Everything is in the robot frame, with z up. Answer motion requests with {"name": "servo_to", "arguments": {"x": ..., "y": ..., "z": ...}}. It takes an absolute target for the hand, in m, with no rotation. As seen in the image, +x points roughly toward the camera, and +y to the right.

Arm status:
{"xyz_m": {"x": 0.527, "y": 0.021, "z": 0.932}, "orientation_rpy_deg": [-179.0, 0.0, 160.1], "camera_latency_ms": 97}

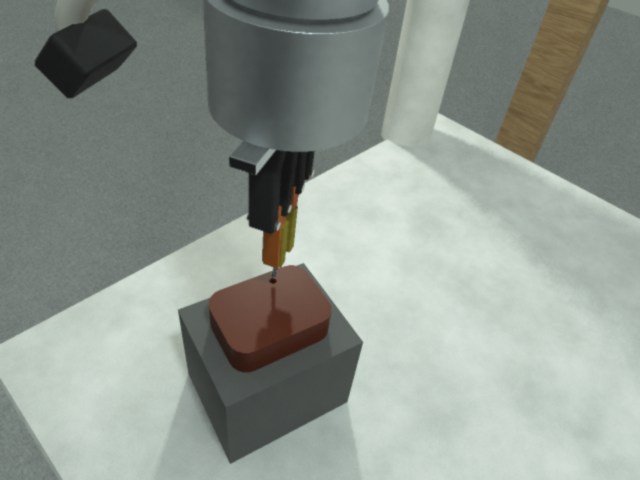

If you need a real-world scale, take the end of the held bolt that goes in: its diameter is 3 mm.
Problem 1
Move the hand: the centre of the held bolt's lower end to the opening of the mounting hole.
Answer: {"name": "servo_to", "arguments": {"x": 0.526, "y": 0.021, "z": 0.927}}
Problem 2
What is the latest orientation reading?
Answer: [-179.0, 0.0, 160.1]
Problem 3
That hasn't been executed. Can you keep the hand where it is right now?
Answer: {"name": "servo_to", "arguments": {"x": 0.527, "y": 0.021, "z": 0.932}}
